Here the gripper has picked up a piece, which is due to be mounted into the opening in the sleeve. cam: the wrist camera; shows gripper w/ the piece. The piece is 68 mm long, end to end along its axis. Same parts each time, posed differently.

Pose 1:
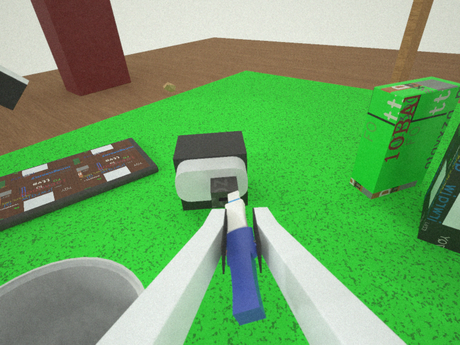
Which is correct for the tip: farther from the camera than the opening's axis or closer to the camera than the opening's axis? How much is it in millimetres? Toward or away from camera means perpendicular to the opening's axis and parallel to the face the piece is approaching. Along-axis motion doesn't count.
Closer, 3.7 mm
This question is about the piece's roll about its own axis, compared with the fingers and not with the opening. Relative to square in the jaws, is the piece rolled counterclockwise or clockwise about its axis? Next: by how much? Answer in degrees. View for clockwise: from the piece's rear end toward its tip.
Counterclockwise, 19°
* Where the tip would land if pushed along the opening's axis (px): [233, 193]
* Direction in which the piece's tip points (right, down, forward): [-0.07, -0.52, 0.85]

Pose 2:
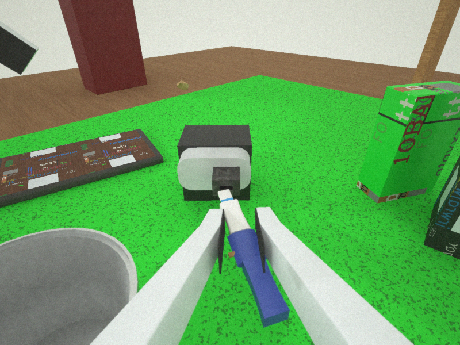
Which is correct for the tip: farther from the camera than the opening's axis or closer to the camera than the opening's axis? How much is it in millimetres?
Farther, 0.5 mm
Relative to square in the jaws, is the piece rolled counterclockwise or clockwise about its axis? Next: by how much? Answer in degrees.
Clockwise, 1°
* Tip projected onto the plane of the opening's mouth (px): [223, 188]
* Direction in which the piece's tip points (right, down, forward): [-0.28, -0.58, 0.76]

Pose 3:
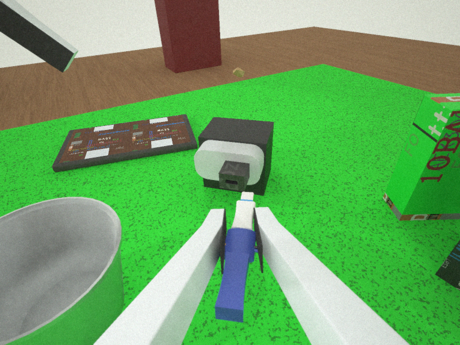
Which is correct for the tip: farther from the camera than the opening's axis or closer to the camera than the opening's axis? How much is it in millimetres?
Closer, 4.1 mm
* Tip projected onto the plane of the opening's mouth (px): [251, 184]
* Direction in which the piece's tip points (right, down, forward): [0.15, -0.51, 0.85]

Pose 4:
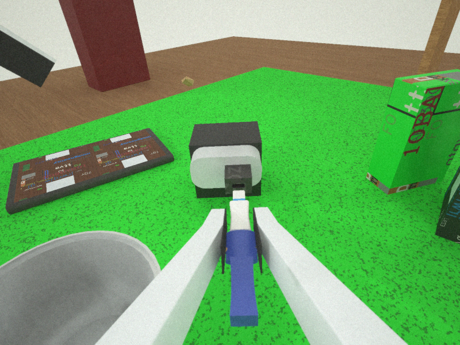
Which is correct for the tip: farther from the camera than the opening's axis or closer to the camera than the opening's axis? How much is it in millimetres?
0.0 mm
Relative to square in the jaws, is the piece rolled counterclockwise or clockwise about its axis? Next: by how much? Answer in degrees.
0°
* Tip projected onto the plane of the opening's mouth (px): [238, 186]
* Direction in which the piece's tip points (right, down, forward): [0.00, -0.57, 0.82]

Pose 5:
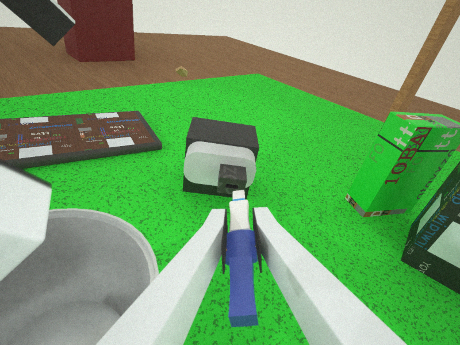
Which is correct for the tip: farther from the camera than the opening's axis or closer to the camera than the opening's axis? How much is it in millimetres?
Closer, 0.2 mm
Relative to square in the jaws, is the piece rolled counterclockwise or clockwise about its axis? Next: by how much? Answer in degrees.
Counterclockwise, 6°
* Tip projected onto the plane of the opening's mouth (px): [238, 186]
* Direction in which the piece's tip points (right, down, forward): [0.00, -0.57, 0.82]

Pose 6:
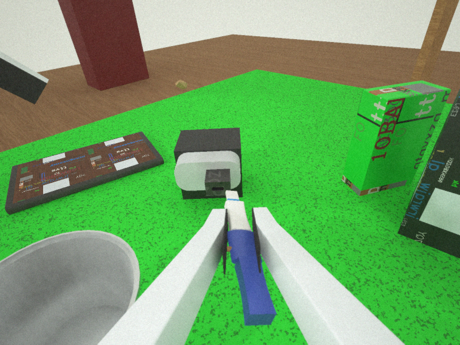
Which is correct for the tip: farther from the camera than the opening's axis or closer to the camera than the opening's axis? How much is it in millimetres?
Closer, 10.0 mm
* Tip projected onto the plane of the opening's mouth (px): [231, 175]
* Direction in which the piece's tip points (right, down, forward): [-0.14, -0.56, 0.82]
